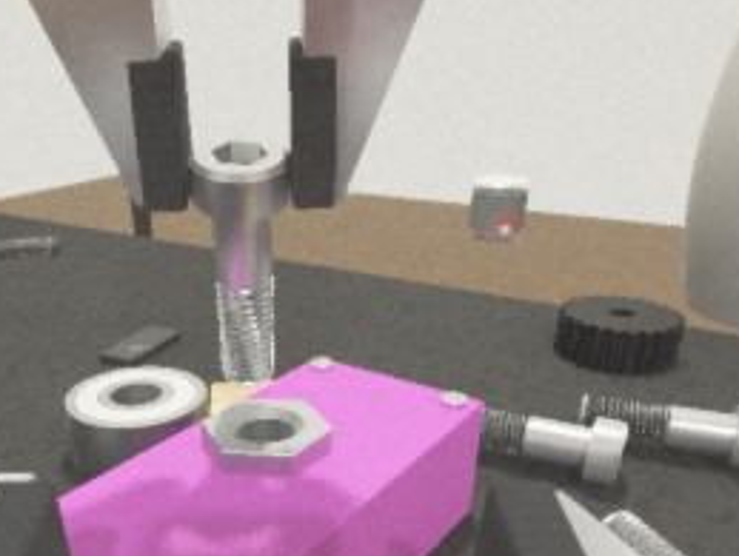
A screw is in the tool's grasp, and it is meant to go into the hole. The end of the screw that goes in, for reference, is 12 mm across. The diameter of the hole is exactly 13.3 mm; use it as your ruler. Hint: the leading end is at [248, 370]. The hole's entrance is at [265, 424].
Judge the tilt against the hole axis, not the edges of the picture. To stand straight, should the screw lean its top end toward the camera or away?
away

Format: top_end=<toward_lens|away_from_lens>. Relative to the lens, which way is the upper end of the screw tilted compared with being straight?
top_end=toward_lens

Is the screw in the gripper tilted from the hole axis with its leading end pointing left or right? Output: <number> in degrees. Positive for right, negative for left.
0

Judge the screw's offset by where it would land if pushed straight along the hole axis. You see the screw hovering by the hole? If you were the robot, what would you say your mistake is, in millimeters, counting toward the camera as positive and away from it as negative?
-9.6 mm

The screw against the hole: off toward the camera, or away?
away
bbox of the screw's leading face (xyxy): [223, 354, 273, 386]
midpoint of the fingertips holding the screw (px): [241, 193]
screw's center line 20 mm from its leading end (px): [245, 295]
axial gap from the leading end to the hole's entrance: 9.0 mm
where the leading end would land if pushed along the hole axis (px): [249, 405]
